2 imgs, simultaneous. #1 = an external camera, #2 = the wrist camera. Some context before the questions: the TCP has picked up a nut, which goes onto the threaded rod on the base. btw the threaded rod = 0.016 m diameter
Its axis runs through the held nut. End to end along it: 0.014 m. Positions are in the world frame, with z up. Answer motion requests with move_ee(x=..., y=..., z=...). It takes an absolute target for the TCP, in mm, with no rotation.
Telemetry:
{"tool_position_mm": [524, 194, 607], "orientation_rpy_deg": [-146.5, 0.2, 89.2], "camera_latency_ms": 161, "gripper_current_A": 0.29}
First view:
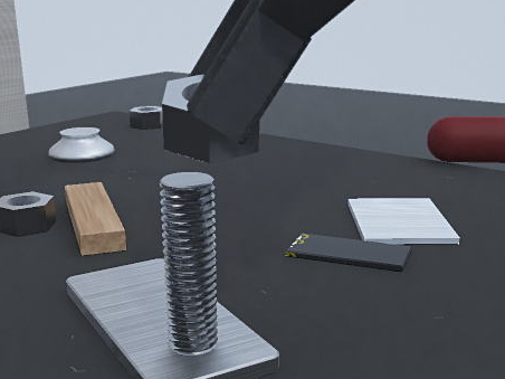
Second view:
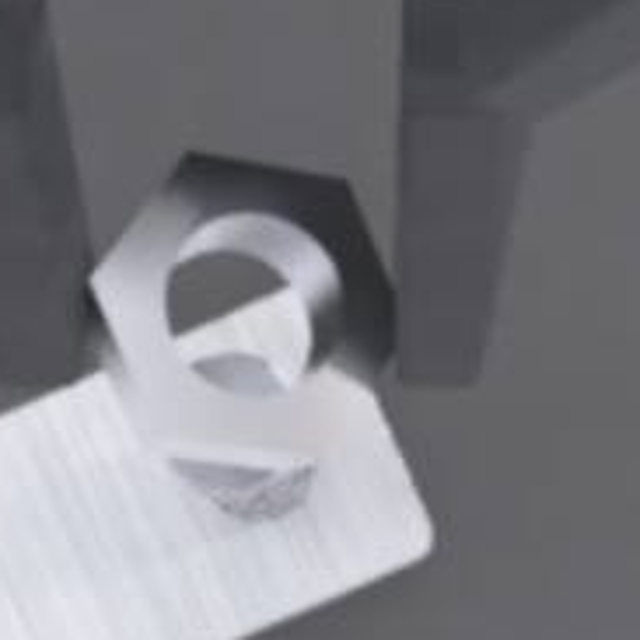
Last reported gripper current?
0.29 A
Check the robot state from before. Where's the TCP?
[524, 194, 607]
